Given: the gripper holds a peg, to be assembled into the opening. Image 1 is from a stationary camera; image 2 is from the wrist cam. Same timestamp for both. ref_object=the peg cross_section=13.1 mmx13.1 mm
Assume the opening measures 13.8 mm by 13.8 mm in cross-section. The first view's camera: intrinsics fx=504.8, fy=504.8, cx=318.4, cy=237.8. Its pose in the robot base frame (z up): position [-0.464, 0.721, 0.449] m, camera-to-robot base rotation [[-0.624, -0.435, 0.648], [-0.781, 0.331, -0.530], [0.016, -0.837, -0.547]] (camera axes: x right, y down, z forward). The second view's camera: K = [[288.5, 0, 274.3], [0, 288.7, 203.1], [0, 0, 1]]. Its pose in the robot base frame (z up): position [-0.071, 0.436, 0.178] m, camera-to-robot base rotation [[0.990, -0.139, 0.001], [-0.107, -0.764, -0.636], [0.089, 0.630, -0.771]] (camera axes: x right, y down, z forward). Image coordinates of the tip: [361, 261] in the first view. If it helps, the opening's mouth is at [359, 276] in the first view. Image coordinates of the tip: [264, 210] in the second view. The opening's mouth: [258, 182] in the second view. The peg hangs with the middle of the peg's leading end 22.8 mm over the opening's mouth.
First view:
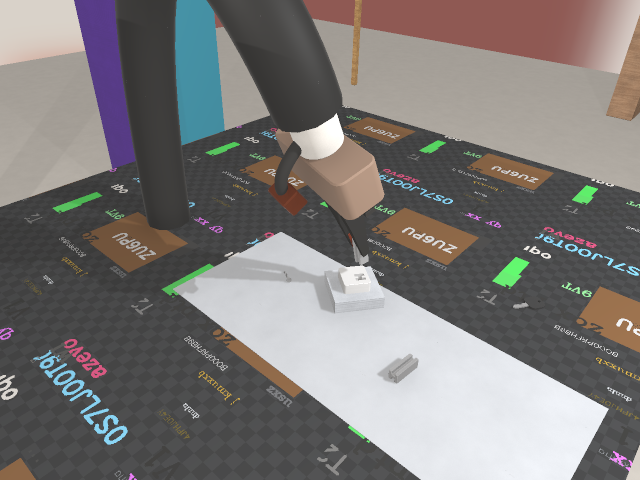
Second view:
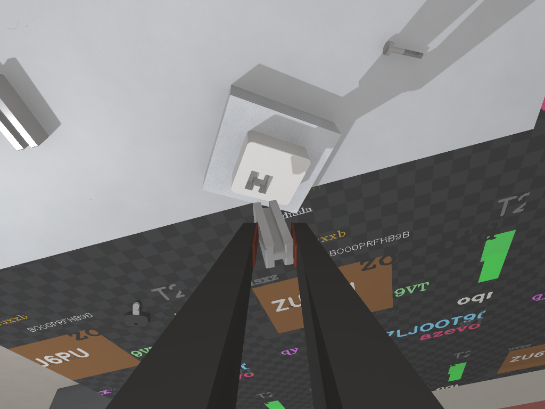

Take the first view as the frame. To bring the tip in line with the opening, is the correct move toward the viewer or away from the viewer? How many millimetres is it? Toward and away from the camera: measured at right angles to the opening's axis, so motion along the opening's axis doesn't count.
Toward, 3.8 mm
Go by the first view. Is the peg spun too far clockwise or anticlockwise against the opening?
anticlockwise
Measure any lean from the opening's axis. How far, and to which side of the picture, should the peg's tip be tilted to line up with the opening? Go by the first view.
10° to the left
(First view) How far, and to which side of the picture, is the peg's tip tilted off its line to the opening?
10° to the right
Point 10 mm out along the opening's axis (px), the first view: [360, 270]
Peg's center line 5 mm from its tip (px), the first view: [361, 258]
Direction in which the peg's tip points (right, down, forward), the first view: [0.15, 0.85, 0.51]
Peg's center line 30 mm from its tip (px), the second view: [276, 245]
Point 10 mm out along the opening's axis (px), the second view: [259, 192]
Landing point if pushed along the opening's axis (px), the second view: [262, 186]
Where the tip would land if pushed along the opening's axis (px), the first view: [360, 275]
